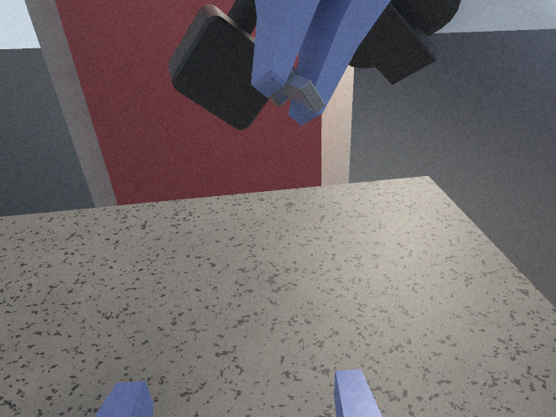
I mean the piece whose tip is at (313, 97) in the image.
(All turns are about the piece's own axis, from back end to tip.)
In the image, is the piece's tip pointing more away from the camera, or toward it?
toward
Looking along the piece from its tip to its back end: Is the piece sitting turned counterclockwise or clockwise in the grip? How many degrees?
15 degrees clockwise
